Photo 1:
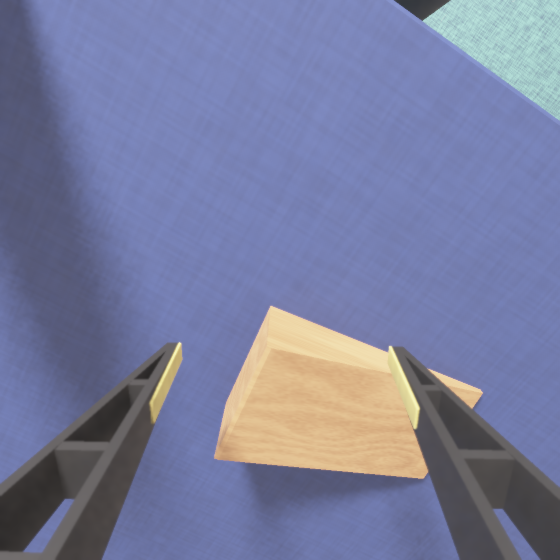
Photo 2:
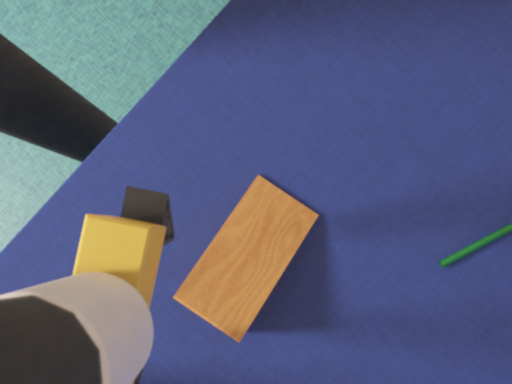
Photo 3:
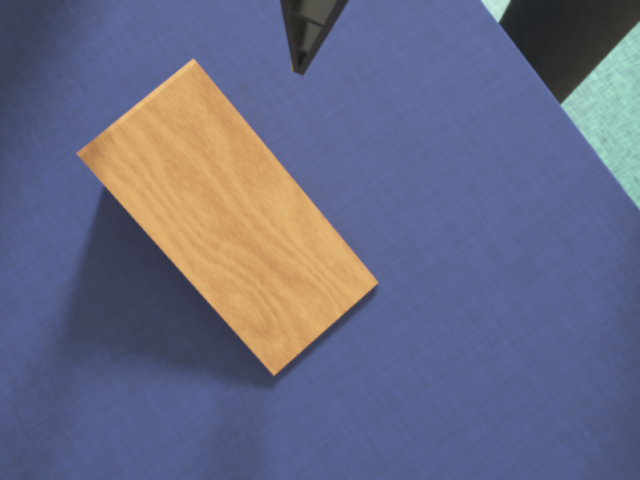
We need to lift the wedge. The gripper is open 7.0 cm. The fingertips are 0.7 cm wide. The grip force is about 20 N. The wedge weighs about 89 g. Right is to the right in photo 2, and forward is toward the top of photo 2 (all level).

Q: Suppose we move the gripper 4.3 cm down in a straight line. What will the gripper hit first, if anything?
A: Nothing
